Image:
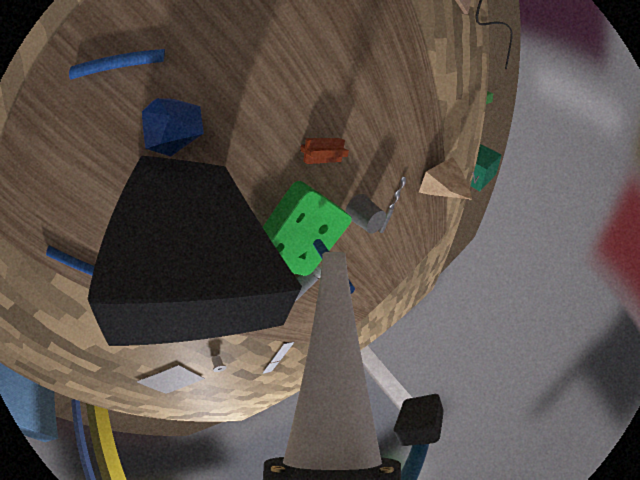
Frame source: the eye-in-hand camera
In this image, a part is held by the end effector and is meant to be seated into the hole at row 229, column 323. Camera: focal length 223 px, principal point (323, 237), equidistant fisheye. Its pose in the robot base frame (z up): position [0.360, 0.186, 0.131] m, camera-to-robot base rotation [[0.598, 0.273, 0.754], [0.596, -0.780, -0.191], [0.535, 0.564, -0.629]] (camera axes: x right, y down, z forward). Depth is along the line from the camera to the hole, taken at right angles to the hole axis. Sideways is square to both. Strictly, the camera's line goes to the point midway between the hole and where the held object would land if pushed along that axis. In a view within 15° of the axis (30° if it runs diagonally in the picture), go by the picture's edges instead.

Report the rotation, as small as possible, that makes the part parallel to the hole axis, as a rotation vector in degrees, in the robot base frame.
[-1, 16, 0]
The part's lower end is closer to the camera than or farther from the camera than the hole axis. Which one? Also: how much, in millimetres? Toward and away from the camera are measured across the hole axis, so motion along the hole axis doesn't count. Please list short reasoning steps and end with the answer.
Leading end at (317, 243), hole at (323, 229)
Gap along the axis ≈ 11.5 mm
Pushed straight in, it lands at (309, 234)
Its miss has a component of 6.0 px closer to the camera
Scale that way ≈ 0.86 px/mm
Offset = 6.0 / 0.86 = 7.0 mm
Answer: closer, 7.0 mm
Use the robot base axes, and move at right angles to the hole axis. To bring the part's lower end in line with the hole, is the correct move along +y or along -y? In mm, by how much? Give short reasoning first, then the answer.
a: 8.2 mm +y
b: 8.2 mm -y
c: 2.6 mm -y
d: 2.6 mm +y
Move right ≈ 10.2 mm, along [0.25, 0.97, 0.00]
Move farther from the camera ≈ 6.9 mm, along [0.97, -0.25, 0.00]
y: 10.2 × 0.97 + 6.9 × -0.25 = 8.2 mm
Answer: a
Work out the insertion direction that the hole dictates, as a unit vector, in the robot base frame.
[0.00, 0.00, -1.00]
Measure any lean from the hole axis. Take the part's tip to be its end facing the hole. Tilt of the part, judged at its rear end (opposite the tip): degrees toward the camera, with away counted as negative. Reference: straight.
15°
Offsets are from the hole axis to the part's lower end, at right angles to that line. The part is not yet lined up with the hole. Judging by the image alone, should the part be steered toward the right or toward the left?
Toward the right
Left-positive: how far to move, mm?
-10.2 mm
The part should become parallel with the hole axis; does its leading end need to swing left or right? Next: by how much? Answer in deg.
left, 5°
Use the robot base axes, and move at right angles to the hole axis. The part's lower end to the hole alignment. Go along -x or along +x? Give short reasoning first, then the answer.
Move right ≈ 10.2 mm, along [0.25, 0.97, 0.00]
Move farther from the camera ≈ 6.9 mm, along [0.97, -0.25, 0.00]
x: 10.2 × 0.25 + 6.9 × 0.97 = 9.2 mm
Answer: +x
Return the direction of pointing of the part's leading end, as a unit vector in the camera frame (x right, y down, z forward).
[-0.35, -0.48, 0.81]
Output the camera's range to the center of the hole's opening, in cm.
17.3 cm
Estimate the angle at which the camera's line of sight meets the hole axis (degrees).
50°
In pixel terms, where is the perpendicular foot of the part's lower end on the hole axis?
(331, 237)
